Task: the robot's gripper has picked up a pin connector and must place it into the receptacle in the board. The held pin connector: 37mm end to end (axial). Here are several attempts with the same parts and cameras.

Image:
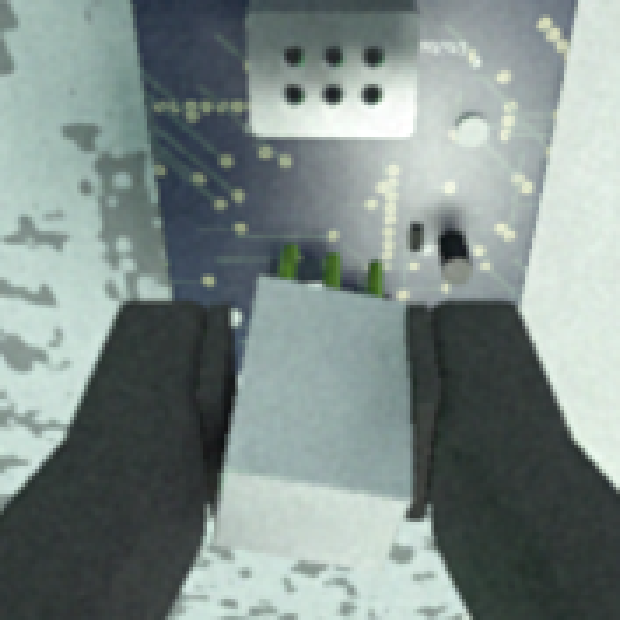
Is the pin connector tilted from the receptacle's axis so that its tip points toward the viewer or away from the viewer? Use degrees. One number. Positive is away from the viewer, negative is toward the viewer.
0

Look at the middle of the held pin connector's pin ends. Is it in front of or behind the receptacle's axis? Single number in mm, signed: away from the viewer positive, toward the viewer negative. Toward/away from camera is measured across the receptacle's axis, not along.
13.5

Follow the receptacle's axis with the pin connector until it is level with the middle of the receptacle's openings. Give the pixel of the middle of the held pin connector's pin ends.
(327, 170)

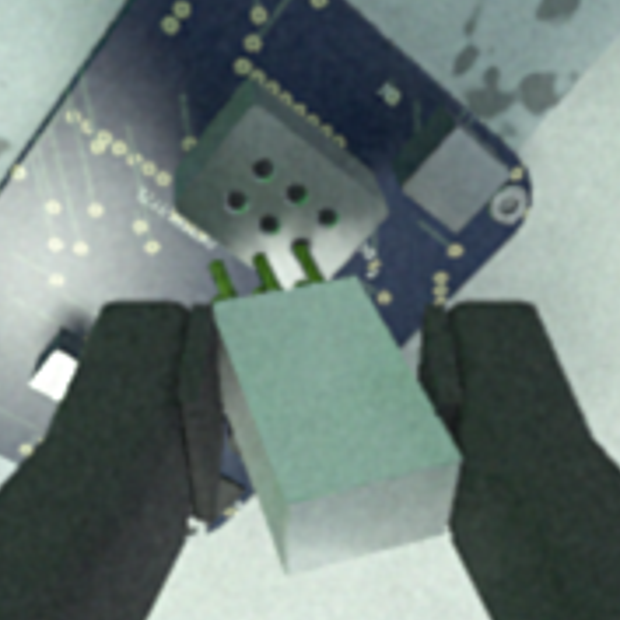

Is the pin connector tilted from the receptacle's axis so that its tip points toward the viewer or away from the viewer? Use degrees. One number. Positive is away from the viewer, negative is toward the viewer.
-11

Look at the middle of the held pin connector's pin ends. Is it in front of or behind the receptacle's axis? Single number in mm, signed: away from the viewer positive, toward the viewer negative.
4.3

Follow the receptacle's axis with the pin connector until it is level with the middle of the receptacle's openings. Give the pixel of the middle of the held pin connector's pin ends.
(255, 246)

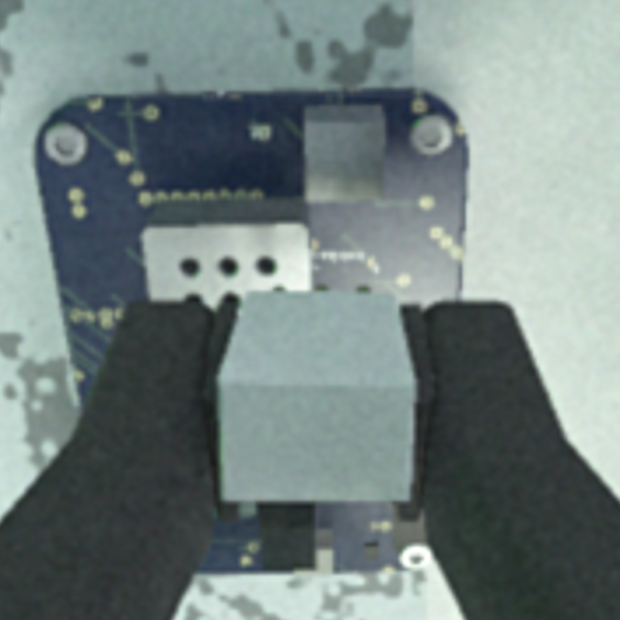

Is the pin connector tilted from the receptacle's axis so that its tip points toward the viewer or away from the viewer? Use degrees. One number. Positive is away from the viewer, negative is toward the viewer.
9

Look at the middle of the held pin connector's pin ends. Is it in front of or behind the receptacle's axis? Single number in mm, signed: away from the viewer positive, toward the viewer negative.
-3.0

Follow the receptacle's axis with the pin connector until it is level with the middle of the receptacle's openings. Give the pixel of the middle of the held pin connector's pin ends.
(321, 275)

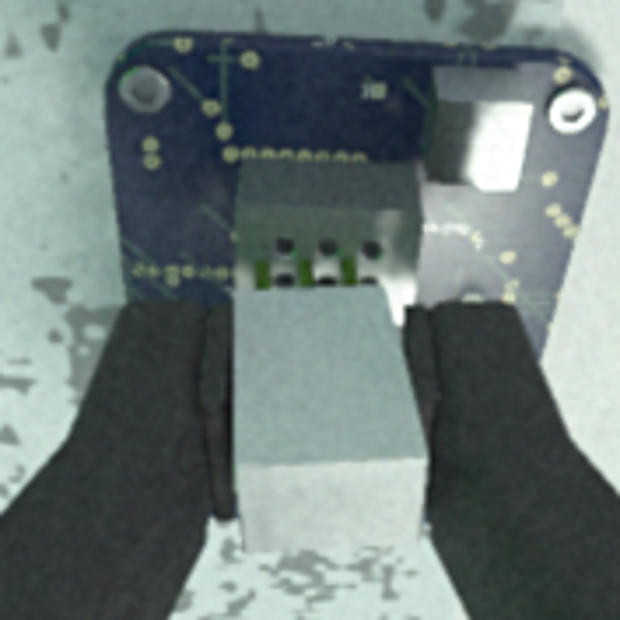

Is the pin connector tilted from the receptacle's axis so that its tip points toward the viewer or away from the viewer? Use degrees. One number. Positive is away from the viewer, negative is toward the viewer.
5

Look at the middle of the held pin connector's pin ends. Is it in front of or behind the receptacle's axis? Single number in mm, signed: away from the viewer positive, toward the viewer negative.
1.8

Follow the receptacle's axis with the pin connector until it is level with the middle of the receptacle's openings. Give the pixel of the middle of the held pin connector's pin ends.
(305, 279)

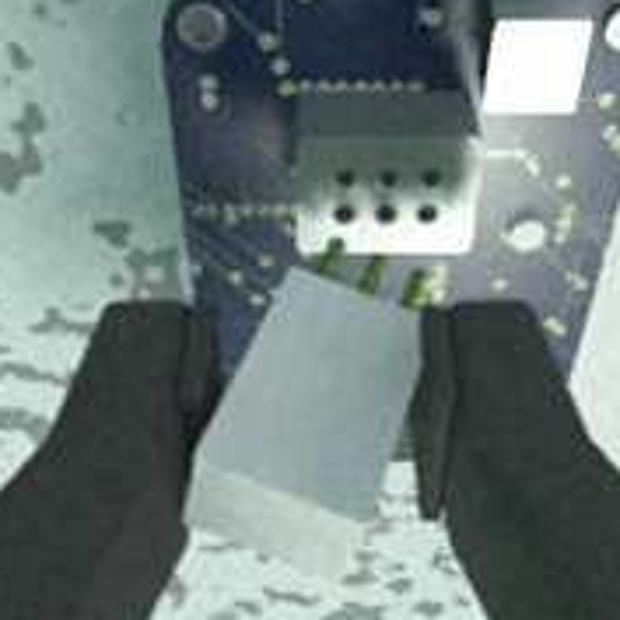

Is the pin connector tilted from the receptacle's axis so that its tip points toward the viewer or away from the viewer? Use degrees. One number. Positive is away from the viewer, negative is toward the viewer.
2

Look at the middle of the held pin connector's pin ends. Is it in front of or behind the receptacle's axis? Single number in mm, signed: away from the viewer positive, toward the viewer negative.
4.5

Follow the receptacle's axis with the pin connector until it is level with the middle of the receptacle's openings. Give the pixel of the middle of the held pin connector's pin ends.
(370, 230)

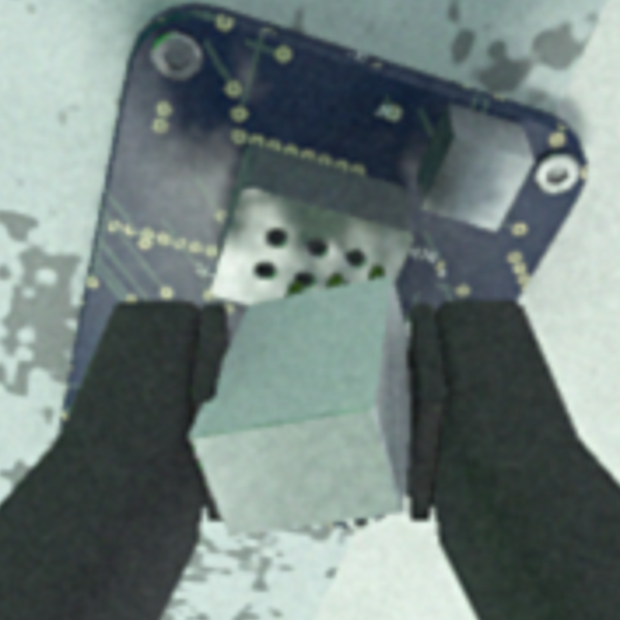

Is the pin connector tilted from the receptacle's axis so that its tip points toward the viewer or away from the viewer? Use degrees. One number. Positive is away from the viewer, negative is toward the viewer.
14

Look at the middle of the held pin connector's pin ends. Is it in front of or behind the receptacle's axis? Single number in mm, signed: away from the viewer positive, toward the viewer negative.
1.2

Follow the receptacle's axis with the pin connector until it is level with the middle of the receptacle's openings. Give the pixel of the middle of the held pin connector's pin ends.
(340, 273)
